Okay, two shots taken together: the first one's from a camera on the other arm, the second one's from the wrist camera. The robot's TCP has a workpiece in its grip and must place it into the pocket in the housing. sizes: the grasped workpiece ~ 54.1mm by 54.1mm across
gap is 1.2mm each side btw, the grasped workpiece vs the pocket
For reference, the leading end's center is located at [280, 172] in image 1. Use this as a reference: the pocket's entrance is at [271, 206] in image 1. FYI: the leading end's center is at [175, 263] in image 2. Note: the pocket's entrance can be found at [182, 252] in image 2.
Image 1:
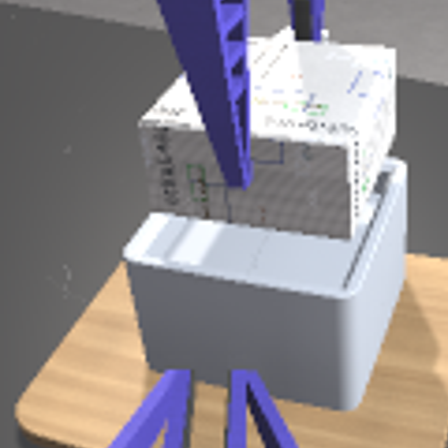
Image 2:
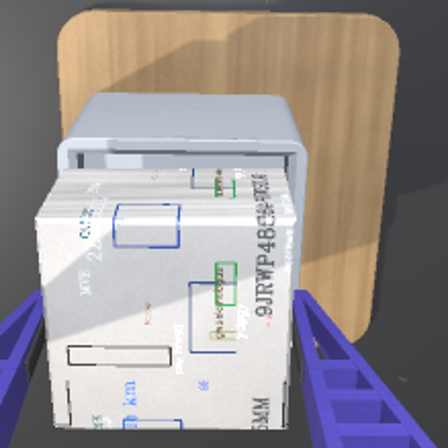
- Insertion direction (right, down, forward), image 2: [0.00, -0.32, 0.95]
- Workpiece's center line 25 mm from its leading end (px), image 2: [169, 322]
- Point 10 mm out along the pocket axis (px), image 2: [180, 271]
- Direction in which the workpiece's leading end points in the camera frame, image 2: [0.01, -0.32, 0.95]
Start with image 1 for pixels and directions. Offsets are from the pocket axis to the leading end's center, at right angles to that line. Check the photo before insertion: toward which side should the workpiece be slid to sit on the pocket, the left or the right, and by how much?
The left, 3.3 mm
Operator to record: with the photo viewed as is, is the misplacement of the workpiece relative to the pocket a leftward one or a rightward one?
Rightward
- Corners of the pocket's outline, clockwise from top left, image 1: [218, 145], [390, 166], [340, 284], [140, 250]
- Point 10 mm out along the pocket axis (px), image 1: [269, 177]
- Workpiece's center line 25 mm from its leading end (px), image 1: [275, 93]
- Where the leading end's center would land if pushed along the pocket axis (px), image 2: [177, 242]
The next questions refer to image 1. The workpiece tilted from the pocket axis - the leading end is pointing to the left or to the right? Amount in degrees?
Left, 0.2°
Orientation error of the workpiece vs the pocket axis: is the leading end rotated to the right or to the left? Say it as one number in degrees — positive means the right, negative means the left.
-0.2
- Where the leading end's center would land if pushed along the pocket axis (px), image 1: [283, 205]
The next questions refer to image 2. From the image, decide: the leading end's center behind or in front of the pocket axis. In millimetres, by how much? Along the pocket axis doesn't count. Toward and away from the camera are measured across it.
In front, 3.0 mm
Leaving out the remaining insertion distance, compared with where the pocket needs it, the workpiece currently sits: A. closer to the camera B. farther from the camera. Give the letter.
A
